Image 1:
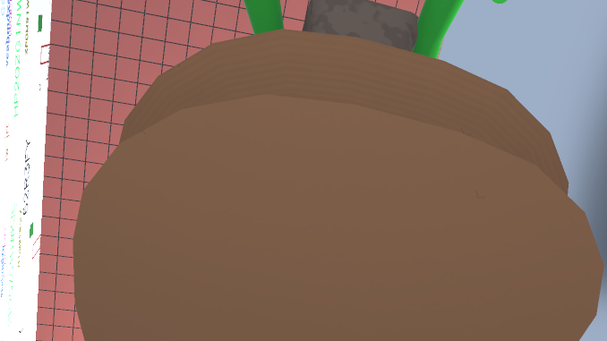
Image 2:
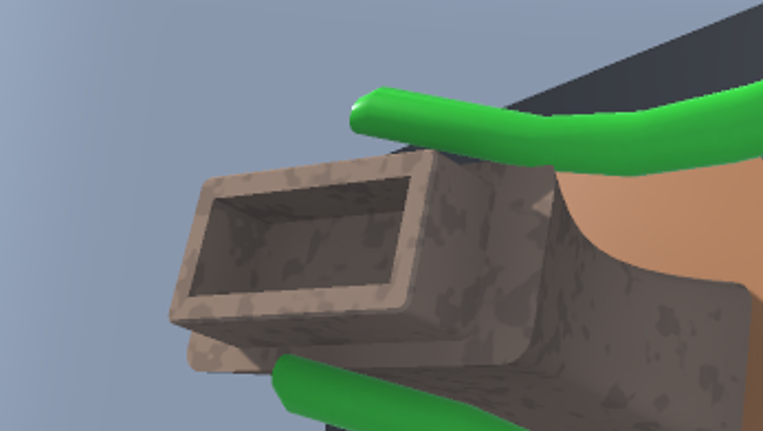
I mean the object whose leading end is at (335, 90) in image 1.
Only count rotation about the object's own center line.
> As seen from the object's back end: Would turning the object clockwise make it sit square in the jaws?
no
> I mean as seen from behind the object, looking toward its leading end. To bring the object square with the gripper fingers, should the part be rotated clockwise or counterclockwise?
counterclockwise
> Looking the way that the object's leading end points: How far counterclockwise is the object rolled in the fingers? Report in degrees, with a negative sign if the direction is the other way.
-13
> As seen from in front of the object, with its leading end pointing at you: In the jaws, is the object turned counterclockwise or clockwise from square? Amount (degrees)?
counterclockwise, 13°
